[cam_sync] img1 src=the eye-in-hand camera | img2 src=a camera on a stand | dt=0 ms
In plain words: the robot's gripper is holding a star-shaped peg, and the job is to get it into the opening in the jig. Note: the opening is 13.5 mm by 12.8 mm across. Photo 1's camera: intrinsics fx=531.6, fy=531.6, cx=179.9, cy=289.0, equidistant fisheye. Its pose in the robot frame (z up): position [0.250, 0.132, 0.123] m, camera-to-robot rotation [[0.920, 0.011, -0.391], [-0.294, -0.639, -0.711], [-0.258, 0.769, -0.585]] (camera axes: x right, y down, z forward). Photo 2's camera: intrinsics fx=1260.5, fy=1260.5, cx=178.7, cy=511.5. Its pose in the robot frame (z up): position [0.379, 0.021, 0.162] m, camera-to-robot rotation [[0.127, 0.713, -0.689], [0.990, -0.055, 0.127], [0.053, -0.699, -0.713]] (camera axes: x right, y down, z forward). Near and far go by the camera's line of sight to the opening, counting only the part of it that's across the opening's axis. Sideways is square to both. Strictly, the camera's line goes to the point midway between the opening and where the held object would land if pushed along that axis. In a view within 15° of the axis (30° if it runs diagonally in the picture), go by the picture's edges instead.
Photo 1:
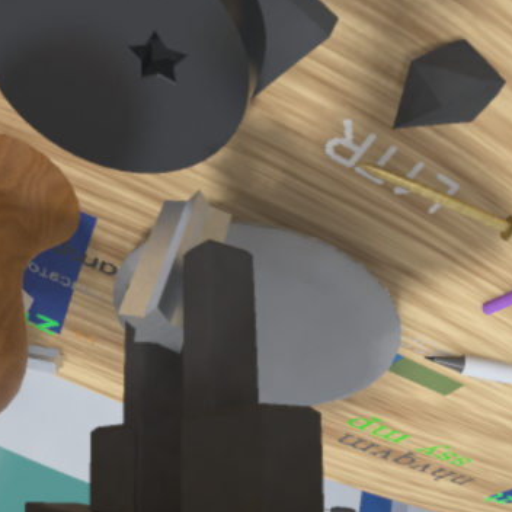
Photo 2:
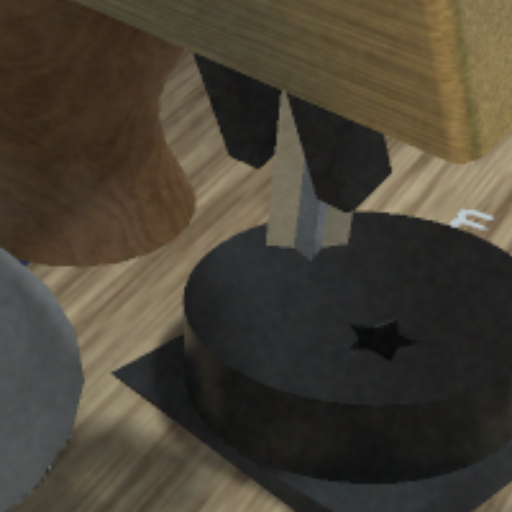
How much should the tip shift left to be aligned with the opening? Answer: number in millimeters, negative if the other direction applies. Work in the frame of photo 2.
-14.0
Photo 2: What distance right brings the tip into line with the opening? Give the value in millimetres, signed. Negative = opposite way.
14.0
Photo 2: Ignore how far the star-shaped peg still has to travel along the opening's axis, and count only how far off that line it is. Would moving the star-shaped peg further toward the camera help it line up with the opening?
No
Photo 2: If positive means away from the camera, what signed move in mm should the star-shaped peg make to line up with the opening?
+18.0 mm
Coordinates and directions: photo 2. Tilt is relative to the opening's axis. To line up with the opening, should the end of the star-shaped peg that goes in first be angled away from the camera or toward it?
toward
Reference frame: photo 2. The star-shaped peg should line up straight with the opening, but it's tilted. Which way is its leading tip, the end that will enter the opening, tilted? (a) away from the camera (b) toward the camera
a
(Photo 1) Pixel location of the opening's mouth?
(156, 59)
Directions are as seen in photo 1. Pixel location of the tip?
(197, 214)
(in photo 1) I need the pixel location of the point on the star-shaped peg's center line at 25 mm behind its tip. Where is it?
(160, 321)
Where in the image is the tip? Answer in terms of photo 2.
(304, 236)
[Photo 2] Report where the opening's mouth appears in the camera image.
(380, 338)
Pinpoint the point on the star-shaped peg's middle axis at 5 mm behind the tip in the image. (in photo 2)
(308, 209)
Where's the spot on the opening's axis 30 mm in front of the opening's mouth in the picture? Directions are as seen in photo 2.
(395, 186)
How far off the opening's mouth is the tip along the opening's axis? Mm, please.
29.8 mm
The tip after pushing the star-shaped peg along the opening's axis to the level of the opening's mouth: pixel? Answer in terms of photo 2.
(296, 390)
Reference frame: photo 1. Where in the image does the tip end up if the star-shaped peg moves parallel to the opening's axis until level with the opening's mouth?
(236, 121)
